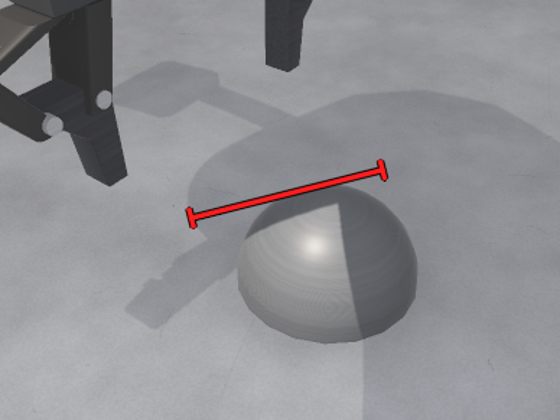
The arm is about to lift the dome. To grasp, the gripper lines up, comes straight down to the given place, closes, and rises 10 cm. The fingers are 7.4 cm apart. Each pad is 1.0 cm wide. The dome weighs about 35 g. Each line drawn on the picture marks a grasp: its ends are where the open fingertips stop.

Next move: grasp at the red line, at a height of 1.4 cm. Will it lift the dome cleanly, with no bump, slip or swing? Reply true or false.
false
